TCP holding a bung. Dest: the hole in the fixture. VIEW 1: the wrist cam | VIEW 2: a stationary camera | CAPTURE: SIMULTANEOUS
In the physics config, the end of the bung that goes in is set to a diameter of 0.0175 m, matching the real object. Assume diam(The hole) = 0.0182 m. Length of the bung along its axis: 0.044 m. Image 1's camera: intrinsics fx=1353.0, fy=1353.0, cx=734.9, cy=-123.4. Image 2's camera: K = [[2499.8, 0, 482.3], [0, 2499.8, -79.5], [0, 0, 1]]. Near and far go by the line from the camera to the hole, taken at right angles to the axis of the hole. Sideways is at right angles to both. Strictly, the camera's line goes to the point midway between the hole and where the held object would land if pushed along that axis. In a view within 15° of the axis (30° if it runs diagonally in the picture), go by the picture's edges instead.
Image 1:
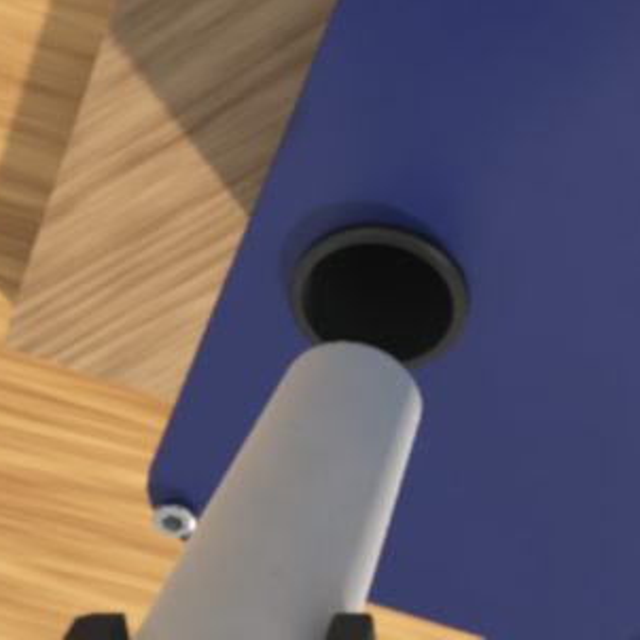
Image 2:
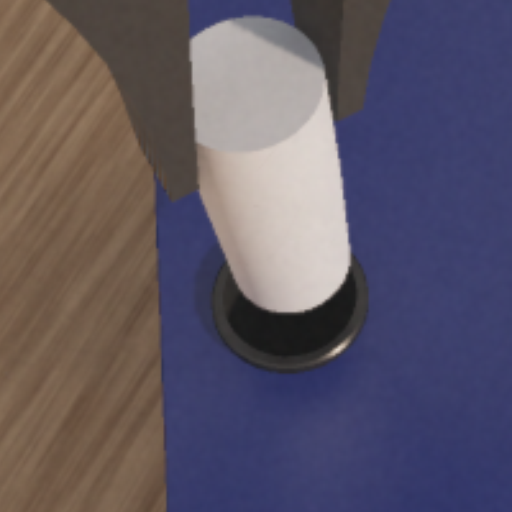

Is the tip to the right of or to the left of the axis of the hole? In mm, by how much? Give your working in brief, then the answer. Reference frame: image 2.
Tip at x=291, y=259, hole at x=289, y=295
Gap along the axis ≈ 13.4 mm
Pushed straight in, it lands at x=296, y=305
Its miss has a component of 5.5 px to the right
Scale that way ≈ 7.42 px/mm
Offset = 5.5 / 7.42 = 0.7 mm
So: Right, 0.7 mm
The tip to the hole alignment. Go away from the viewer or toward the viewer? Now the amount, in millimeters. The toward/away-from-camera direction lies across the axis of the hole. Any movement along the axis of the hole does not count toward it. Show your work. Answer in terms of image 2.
Image 2: tip at x=291, y=259, hole at x=289, y=295
Image 1: tip at x=351, y=399, hole at x=377, y=304
Let g be the gap along the axis, d the offset away from image 2's camera, and s the offset to the right in image 2
s ≈ 0.7 mm
In image 2 it looks 4.6 mm out along the axis: 0.46 g + 0.89 d = 4.6
In image 1 it looks 10.2 mm out along the axis: 0.66 g - 0.75 d + 0.03 s = 10.2
Solving: g = 13.4 mm, d = -1.8 mm
So: Away, 1.8 mm
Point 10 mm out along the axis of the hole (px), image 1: x=357, y=364
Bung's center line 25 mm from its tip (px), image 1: x=269, y=588
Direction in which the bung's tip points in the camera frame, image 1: [0.04, -0.35, 0.94]
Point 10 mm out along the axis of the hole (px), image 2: x=285, y=260
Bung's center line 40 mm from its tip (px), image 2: x=250, y=101
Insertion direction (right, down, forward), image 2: [-0.01, 0.58, 0.81]
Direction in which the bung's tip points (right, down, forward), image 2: [0.06, 0.58, 0.82]
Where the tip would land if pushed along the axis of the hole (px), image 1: x=379, y=317
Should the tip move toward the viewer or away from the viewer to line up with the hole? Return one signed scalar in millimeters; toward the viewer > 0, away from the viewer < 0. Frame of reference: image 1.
+1.7
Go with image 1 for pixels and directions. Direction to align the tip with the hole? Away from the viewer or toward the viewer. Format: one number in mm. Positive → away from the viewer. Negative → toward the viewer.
-1.7
